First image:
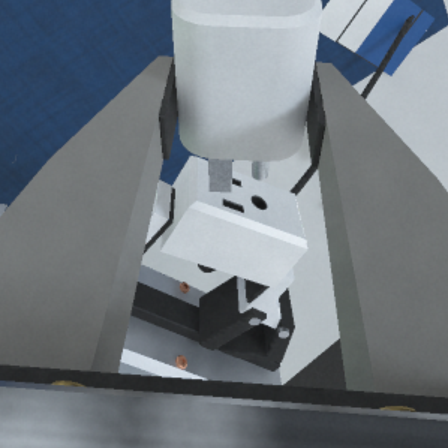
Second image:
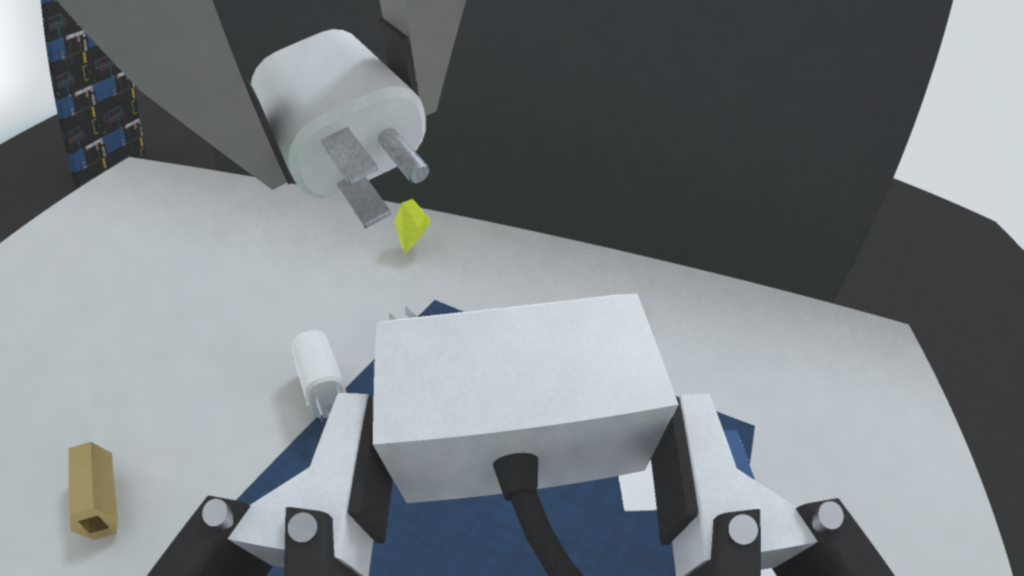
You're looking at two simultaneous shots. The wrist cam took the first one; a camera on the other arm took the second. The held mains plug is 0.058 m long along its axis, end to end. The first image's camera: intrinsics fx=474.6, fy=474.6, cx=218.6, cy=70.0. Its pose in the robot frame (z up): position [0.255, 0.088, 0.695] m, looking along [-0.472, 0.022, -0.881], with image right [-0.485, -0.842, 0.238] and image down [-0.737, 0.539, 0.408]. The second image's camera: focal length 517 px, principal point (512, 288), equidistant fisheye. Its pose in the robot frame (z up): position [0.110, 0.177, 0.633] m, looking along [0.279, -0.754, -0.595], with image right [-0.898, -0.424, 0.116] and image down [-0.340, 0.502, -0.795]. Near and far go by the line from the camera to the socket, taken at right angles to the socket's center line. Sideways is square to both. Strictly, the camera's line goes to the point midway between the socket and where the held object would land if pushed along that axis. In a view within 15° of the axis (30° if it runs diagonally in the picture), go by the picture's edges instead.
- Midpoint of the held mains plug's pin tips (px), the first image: (239, 174)
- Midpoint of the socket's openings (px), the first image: (244, 197)
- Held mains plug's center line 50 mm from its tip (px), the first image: (245, 25)
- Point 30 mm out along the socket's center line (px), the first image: (288, 136)
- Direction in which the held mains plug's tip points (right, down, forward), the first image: [0.00, 0.81, 0.59]
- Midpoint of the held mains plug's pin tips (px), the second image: (394, 187)
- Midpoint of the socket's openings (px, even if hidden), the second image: (497, 342)
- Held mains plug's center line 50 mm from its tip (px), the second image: (315, 85)
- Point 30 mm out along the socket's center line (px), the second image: (482, 239)
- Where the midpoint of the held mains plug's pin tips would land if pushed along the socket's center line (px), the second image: (388, 275)
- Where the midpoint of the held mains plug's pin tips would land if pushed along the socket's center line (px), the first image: (202, 228)
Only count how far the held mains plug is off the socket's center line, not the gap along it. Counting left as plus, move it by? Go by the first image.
-6 mm
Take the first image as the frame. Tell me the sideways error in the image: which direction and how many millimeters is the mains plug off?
Left, 6 mm
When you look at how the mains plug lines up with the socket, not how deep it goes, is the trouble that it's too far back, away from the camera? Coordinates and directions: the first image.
No
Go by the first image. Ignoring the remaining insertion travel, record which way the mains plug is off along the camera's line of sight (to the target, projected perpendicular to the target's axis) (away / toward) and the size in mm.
Toward, 27 mm
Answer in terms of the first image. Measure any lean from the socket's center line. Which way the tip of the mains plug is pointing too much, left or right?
It points too much to the right.
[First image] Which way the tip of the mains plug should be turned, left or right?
It should be turned to the left.
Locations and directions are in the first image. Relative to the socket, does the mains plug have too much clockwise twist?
Yes.
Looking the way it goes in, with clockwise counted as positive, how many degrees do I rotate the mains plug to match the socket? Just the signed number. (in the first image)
-4
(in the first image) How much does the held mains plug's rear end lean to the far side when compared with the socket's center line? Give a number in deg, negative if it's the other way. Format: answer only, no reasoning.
-20
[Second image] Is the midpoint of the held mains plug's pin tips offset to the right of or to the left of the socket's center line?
Left
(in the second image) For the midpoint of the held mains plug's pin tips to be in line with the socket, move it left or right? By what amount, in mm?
Right, 18 mm
